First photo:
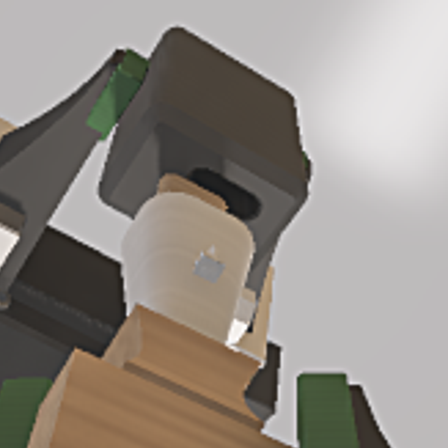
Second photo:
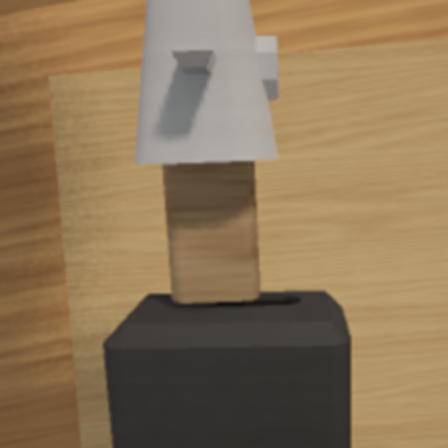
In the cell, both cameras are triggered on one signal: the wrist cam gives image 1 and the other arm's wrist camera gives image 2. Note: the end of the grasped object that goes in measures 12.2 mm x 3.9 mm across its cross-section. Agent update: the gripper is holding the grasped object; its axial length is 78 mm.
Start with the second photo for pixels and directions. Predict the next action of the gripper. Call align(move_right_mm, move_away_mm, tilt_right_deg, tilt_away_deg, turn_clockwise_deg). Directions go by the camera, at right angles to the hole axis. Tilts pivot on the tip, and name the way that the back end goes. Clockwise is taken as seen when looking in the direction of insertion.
align(4.9, 1.9, 1, -1, 3)

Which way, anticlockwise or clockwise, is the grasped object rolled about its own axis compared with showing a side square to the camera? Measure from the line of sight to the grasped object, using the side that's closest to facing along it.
clockwise
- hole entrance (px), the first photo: (224, 194)
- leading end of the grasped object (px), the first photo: (192, 194)
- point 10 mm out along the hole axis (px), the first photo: (223, 224)
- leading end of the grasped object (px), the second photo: (216, 298)
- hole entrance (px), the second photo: (251, 300)
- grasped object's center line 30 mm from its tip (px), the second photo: (202, 69)
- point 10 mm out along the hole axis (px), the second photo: (249, 230)
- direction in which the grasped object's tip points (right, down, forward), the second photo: [0.04, 0.97, 0.23]
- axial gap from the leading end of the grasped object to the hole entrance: 1 mm
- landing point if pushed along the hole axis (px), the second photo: (216, 305)
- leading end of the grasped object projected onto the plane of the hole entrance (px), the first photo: (192, 192)
